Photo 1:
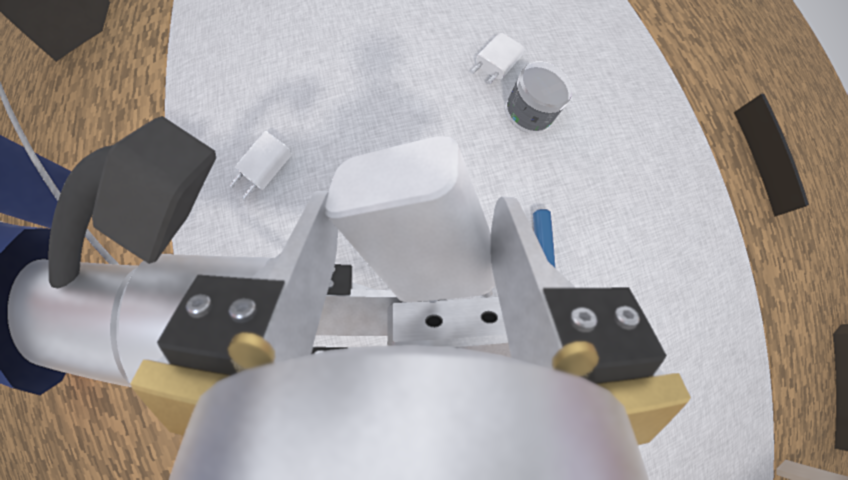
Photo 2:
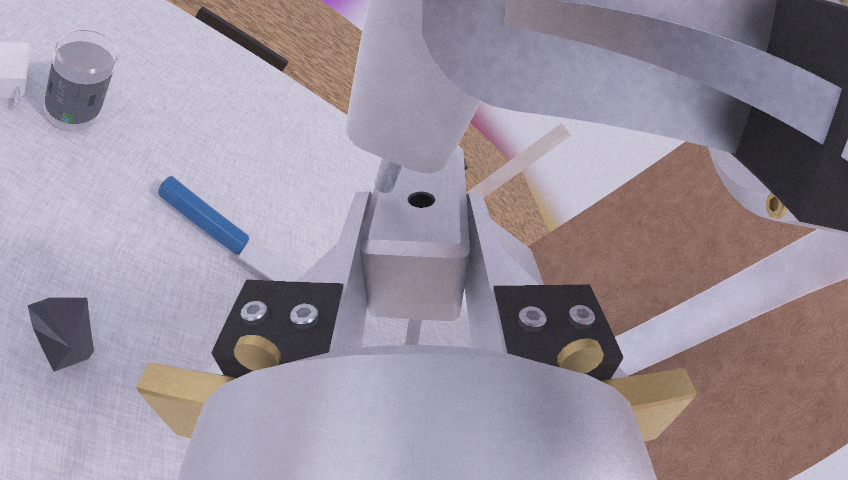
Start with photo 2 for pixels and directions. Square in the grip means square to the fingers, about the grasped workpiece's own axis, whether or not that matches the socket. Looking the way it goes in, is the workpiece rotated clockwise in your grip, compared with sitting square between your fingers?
Yes
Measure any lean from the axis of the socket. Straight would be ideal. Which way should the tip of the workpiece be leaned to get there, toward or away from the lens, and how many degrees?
Toward the lens, 22°
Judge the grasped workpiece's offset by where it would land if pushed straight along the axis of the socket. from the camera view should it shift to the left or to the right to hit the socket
to the right
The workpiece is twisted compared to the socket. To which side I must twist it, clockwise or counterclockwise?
Counterclockwise
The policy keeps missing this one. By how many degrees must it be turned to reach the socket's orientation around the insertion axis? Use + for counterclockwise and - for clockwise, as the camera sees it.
12°
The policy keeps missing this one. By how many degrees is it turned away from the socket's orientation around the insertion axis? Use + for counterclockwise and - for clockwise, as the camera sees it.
-12°
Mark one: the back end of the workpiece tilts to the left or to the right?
right
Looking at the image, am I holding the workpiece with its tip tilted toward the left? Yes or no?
Yes
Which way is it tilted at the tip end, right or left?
left
